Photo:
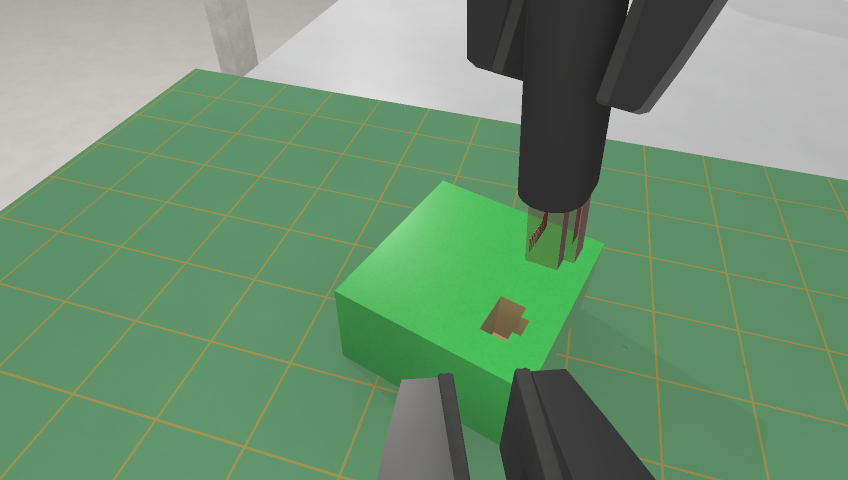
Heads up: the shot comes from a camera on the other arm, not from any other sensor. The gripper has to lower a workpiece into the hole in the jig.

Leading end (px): x=551, y=248
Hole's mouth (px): x=503, y=318
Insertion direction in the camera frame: [-0.03, 0.72, 0.69]
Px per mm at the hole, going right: 4.2
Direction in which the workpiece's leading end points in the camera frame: [0.08, 0.76, 0.64]
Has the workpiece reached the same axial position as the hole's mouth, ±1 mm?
No
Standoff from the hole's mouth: 26.5 mm
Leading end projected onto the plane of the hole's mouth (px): x=528, y=327
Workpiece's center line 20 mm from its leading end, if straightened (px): x=575, y=166
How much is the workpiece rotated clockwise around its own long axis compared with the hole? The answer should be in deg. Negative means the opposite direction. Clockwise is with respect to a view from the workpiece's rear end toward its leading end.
0.0
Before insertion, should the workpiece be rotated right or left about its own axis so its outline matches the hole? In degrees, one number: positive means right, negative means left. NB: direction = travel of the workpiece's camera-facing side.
0.0
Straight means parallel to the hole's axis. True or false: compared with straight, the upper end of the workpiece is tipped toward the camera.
False
